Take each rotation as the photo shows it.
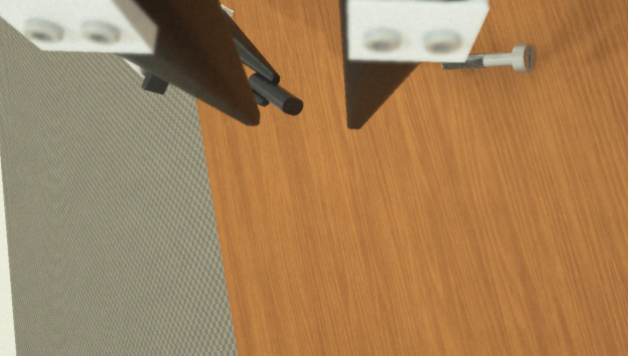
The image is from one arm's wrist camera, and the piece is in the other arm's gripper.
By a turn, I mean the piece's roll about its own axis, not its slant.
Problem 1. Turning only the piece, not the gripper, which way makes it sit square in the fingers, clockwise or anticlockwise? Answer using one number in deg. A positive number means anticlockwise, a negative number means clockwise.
0

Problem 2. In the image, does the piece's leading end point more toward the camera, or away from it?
toward
